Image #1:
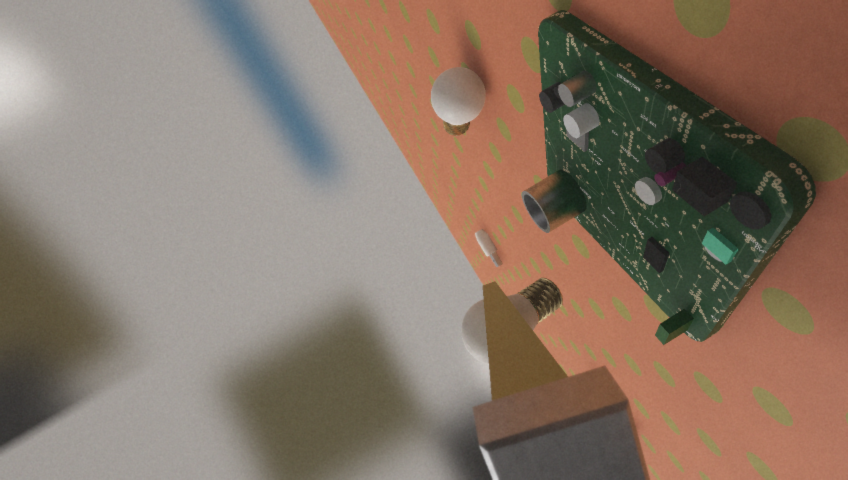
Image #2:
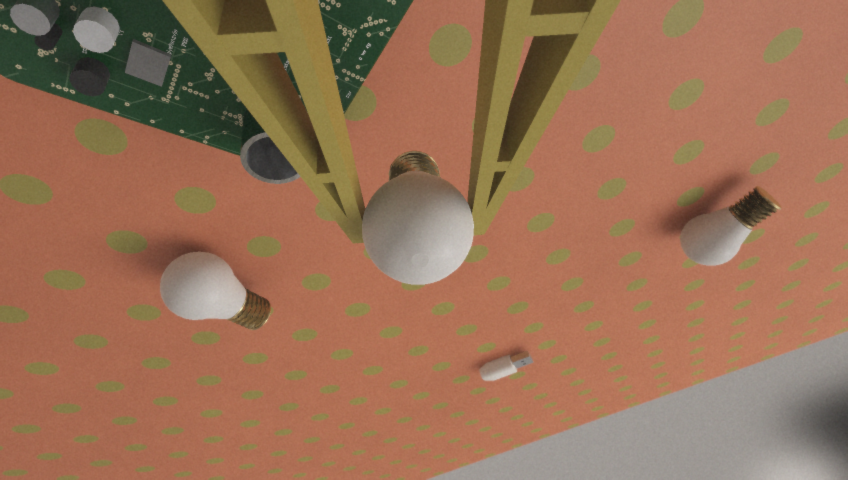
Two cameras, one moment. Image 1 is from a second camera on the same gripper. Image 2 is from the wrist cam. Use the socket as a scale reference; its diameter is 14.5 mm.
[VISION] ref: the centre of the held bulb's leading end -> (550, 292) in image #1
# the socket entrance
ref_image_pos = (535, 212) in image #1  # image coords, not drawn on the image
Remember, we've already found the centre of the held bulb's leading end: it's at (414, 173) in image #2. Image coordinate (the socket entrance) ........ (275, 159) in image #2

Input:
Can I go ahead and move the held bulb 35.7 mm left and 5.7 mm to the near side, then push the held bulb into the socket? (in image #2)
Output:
Not yet. Swing the held bulb's tail end 9° right and 18° to the far side, pivoting on its leading end. Then make that move, and guide it straight in.
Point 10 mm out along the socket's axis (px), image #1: (511, 226)
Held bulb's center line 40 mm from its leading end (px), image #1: (472, 346)
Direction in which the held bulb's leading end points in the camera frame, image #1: [0.81, -0.44, 0.39]
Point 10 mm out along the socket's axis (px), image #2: (275, 185)
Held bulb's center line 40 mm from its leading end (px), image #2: (419, 256)
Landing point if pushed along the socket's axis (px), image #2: (410, 159)
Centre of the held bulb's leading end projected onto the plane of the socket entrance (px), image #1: (563, 284)
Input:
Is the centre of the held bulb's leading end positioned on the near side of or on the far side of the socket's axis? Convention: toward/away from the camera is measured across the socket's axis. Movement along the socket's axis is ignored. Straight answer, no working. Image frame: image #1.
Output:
Far side
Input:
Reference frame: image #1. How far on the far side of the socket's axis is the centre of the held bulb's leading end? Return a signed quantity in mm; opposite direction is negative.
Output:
22.6
